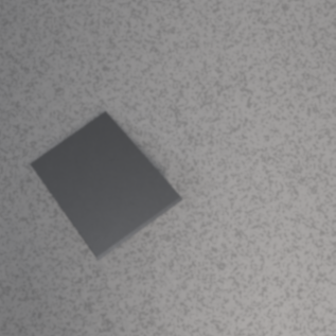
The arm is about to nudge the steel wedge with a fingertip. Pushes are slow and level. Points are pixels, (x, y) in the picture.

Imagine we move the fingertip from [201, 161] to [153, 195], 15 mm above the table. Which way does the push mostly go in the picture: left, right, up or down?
left

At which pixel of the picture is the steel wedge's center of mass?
[110, 193]

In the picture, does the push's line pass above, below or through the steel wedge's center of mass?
Below it

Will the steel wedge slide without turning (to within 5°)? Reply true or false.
false
